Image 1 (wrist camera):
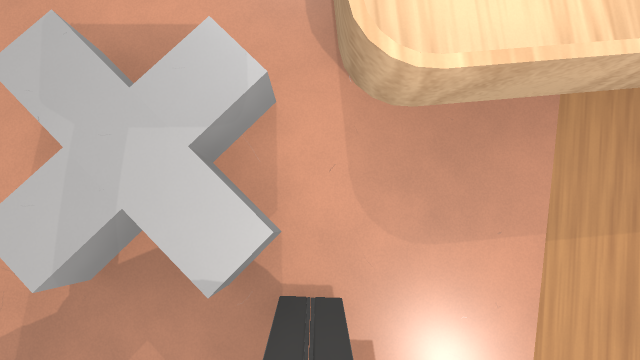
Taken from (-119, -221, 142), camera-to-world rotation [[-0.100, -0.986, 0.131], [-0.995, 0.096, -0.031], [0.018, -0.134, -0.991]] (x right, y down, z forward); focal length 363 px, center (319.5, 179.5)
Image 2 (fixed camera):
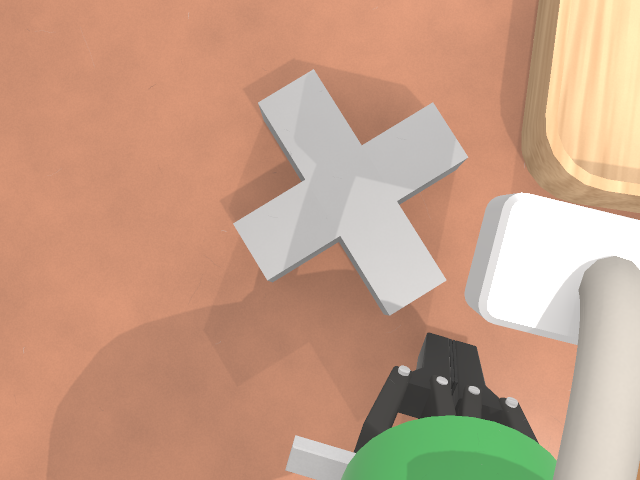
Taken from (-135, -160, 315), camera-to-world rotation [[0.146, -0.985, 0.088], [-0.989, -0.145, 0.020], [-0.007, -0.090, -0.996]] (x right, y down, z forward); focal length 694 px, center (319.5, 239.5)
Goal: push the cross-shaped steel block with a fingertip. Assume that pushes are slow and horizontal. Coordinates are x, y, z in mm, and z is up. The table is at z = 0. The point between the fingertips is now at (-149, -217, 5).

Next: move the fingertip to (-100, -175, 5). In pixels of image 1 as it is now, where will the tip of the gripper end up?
(186, 190)

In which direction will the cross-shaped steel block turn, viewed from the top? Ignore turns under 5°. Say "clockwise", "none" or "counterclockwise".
none
